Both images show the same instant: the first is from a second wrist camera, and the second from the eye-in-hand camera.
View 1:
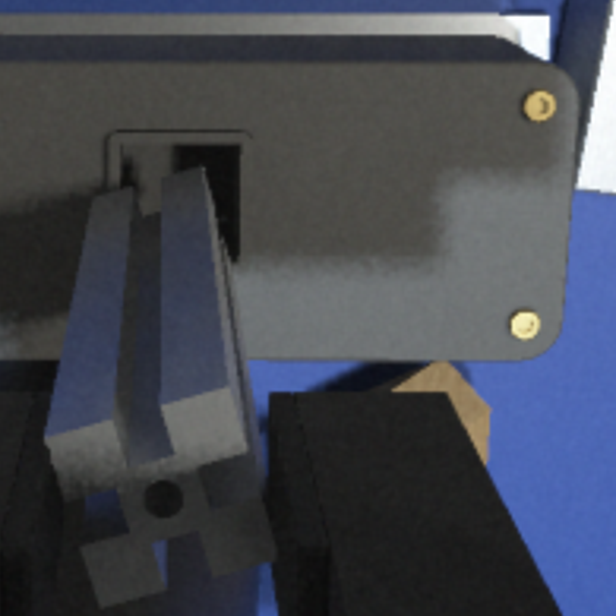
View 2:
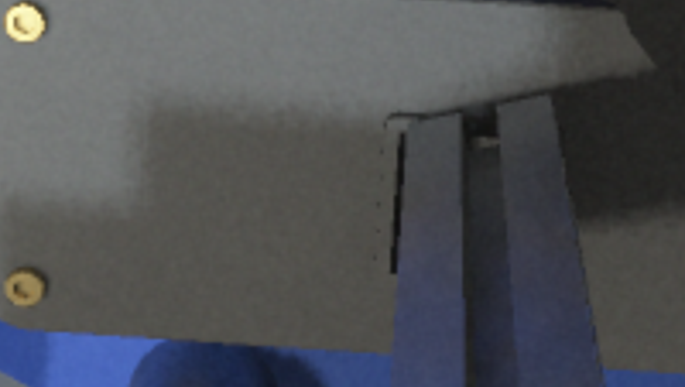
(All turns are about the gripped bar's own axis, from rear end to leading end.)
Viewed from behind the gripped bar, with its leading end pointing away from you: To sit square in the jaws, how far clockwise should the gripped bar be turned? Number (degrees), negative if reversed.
16.4
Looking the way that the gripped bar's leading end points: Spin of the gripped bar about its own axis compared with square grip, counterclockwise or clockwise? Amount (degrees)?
counterclockwise, 16.4°
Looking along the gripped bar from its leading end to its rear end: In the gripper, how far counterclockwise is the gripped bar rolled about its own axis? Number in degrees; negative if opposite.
-16.4
